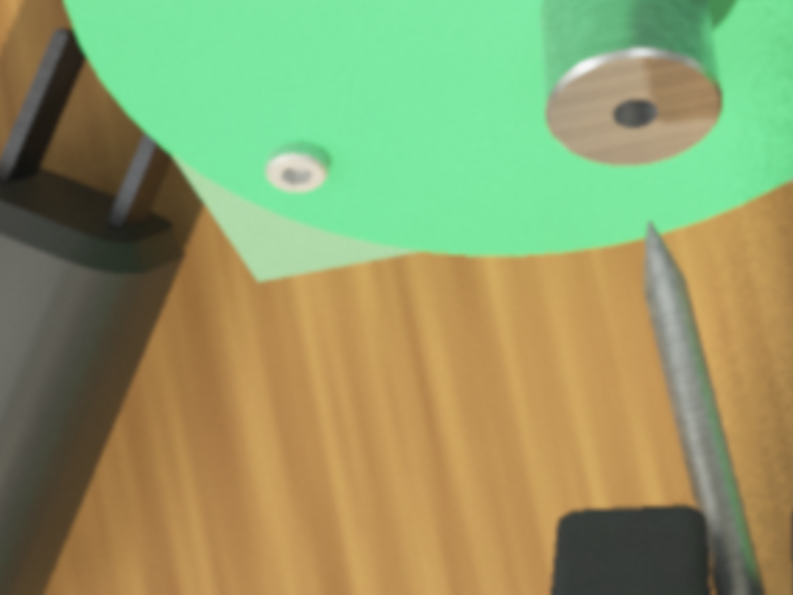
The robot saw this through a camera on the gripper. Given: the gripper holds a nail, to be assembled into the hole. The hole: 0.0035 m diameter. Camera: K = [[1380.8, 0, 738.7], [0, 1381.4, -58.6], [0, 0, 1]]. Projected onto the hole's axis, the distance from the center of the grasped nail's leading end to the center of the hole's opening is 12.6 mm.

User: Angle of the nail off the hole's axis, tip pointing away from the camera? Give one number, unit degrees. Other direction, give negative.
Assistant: -16

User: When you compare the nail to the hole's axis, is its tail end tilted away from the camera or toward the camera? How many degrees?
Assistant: away, 16°

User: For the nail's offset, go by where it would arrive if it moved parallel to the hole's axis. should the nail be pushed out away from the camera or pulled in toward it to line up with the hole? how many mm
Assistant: pushed out away from the camera, 3.4 mm

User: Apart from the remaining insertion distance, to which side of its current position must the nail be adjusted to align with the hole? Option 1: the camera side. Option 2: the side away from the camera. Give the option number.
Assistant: 2
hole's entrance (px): (635, 113)
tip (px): (649, 222)
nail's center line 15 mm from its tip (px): (703, 441)
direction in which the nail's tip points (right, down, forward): [-0.26, -0.83, 0.49]
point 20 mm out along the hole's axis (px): (659, 343)
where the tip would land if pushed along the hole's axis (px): (634, 84)
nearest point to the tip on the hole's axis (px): (649, 250)
